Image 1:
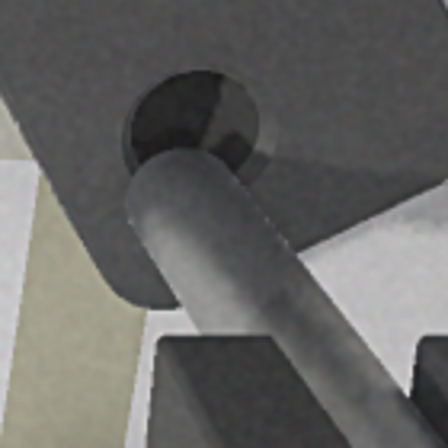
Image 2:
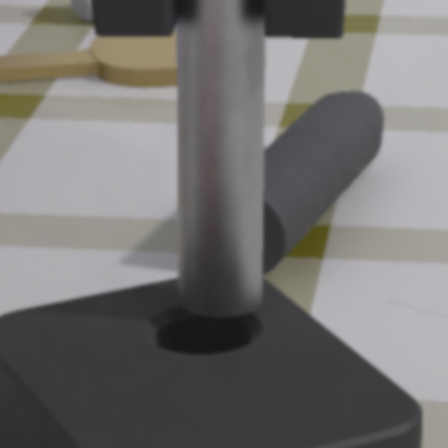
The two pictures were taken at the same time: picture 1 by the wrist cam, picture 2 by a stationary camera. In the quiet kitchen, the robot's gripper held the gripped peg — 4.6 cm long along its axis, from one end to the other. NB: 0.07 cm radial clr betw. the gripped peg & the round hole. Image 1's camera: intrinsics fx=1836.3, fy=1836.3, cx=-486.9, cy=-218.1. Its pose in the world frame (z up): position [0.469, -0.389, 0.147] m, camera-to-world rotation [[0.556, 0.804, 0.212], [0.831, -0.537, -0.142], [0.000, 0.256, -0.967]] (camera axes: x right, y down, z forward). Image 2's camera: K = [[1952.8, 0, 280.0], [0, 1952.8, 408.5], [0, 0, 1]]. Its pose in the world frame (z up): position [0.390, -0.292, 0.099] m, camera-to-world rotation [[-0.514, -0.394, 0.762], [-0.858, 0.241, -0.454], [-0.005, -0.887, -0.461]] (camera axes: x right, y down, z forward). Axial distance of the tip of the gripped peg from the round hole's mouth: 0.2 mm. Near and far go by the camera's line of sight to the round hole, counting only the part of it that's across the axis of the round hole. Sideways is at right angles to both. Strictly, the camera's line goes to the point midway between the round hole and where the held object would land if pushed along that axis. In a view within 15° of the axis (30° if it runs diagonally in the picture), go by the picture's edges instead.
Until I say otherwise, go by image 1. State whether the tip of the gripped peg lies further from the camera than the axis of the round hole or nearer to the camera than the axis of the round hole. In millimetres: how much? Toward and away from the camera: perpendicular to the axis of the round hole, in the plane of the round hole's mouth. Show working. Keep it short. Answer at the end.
Image 1: tip at (177, 194), round hole at (199, 135)
Image 2: tip at (219, 306), round hole at (203, 328)
Let g be the gap along the axis, d the offset away from image 1's camera, and s the offset to the right in image 1
s ≈ -4.2 mm
In image 1 it looks 2.6 mm out along the axis: 0.53 g + 0.85 d + 0.02 s = 2.6
In image 2 it looks 2.3 mm out along the axis: 0.91 g + 0.35 d - 0.23 s = 2.3
Solving: g = 0.3 mm, d = 3.0 mm
Answer: 3.0 mm further
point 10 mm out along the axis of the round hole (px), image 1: (248, 194)
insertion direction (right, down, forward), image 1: [0.00, -0.26, 0.97]
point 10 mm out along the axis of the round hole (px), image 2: (200, 240)
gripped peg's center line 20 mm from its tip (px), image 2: (220, 129)
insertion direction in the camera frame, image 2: [0.00, 0.89, 0.46]
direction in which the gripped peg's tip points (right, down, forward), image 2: [-0.02, 0.88, 0.47]
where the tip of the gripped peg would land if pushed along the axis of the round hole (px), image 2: (219, 308)
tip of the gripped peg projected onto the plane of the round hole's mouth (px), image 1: (176, 192)
